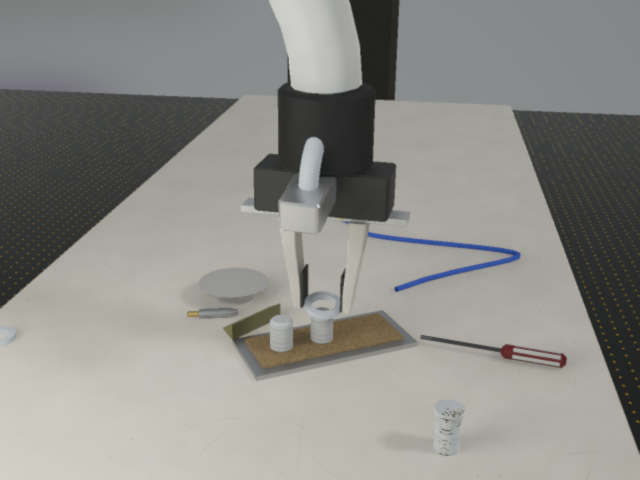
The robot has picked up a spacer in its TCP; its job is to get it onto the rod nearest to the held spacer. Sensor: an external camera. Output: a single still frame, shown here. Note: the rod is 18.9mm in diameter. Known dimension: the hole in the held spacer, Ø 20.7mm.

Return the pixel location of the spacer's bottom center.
[323, 307]
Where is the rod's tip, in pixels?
[322, 311]
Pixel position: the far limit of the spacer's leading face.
[323, 295]
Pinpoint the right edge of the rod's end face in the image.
[330, 311]
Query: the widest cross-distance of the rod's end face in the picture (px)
18 px
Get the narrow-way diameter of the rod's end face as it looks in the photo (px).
8 px
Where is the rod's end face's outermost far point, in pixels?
[322, 307]
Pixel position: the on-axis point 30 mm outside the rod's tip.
[322, 278]
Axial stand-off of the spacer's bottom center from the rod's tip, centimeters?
0.66 cm
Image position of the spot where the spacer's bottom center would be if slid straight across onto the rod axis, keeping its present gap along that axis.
[322, 304]
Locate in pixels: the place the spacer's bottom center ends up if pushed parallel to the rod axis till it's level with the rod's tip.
[323, 314]
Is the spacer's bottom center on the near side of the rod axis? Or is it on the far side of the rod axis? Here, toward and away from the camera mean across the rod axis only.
near side
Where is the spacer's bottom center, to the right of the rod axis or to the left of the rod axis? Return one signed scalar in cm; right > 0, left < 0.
0.09
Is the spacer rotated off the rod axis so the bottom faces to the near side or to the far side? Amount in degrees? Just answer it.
far side, 12°
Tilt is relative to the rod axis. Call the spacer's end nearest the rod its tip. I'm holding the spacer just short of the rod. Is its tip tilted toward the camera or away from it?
Away from the camera.
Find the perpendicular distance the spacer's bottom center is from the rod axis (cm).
0.63 cm
